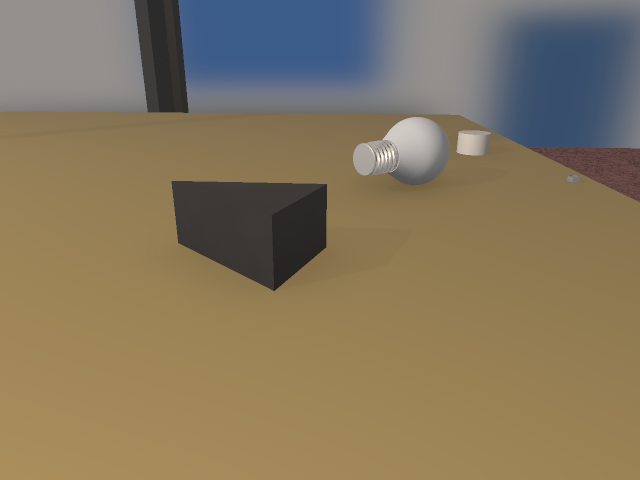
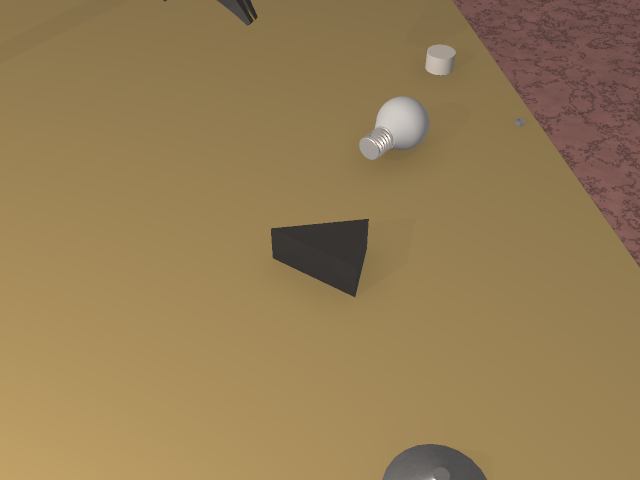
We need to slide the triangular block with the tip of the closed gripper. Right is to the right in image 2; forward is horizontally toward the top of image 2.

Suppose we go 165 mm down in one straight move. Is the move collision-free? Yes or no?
No
